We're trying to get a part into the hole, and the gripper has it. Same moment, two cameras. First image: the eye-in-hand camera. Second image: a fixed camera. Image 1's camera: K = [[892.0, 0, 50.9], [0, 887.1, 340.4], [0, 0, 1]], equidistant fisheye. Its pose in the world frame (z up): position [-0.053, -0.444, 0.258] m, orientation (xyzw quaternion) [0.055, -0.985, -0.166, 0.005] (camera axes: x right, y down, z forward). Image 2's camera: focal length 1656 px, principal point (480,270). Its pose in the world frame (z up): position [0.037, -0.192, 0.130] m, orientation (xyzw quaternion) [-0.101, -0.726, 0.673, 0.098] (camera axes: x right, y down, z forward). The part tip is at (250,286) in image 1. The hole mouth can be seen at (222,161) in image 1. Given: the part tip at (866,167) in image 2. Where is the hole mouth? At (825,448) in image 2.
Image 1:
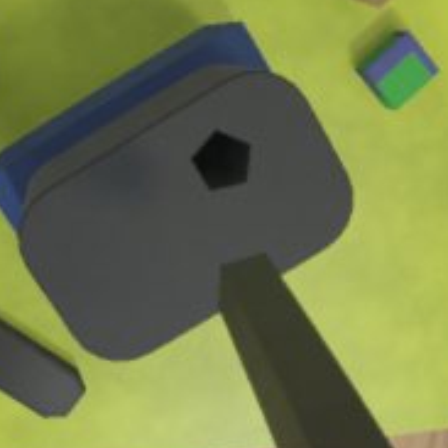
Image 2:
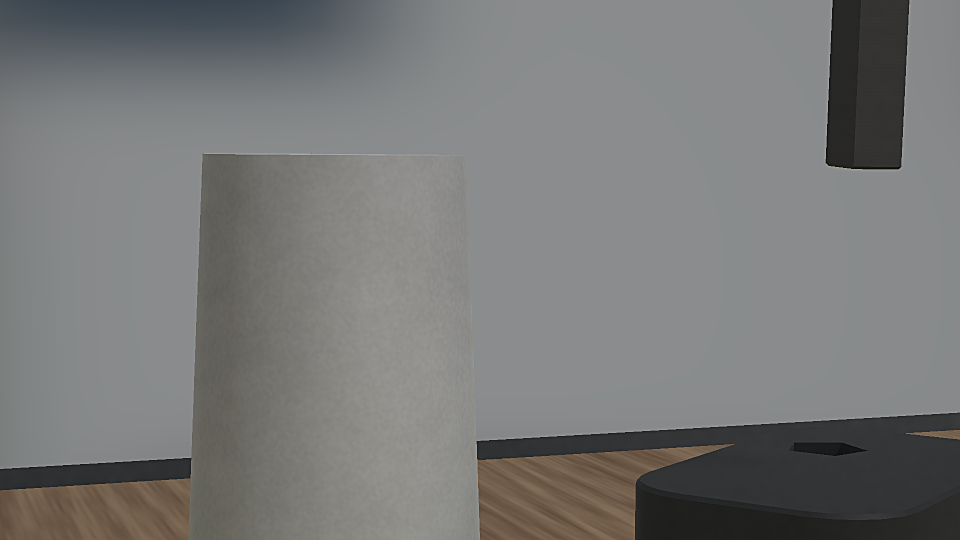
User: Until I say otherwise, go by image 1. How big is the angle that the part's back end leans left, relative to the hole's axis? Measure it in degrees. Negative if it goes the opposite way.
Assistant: +1

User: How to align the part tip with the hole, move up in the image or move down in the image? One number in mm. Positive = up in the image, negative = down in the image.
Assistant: +13.6

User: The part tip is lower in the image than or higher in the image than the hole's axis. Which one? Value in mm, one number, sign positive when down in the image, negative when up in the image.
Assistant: +13.6

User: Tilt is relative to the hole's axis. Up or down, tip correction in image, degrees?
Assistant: Down 3°

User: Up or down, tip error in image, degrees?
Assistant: Up 3°

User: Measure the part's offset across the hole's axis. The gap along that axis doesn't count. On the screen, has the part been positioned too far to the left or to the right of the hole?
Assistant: It has been positioned too far to the left.

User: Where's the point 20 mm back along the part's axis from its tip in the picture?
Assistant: (277,335)

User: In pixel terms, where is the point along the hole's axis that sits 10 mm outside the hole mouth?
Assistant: (232,168)

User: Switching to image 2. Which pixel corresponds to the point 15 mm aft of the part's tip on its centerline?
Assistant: (871,64)

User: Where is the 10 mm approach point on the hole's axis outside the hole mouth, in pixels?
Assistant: (826,385)

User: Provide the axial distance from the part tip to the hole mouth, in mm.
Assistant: 44.5

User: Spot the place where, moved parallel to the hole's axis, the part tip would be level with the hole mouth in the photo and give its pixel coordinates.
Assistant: (859,464)

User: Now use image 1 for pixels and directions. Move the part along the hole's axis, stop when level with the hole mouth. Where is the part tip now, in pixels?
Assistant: (205,227)
